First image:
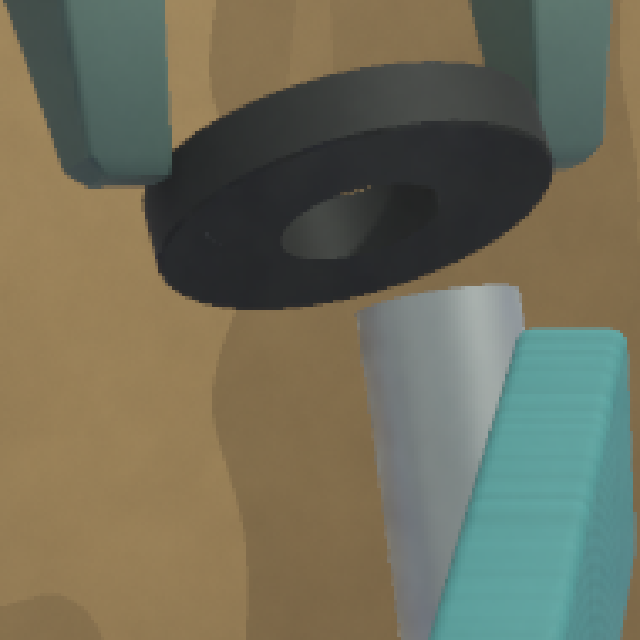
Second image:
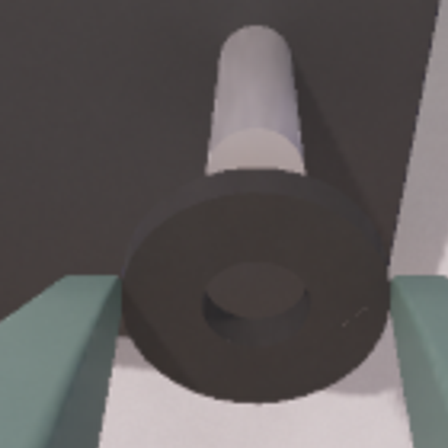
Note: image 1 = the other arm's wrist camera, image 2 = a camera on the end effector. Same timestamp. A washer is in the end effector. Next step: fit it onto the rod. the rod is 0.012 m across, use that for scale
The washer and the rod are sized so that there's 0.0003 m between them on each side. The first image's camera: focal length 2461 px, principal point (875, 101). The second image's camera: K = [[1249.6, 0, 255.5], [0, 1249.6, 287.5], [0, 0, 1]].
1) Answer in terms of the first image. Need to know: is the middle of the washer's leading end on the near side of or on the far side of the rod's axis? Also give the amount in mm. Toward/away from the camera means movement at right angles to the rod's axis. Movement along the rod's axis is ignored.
Far side, 8.6 mm
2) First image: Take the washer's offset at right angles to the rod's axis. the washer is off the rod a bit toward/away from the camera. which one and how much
away, 8.6 mm
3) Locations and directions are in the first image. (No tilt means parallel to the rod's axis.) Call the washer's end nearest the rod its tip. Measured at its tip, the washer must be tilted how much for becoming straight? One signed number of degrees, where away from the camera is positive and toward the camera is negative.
+13°
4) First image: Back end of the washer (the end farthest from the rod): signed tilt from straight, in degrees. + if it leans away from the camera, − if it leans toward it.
13°
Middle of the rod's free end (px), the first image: (438, 302)
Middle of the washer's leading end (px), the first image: (362, 222)
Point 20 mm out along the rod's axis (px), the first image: (400, 41)
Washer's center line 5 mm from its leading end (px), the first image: (345, 165)
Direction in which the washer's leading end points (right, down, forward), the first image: [0.33, 0.87, -0.37]
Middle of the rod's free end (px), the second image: (255, 176)
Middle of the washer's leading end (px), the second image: (255, 277)
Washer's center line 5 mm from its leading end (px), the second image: (256, 303)
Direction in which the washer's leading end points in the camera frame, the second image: [-0.01, -0.61, 0.79]
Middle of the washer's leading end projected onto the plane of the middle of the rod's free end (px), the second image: (255, 251)
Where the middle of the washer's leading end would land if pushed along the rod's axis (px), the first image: (376, 327)
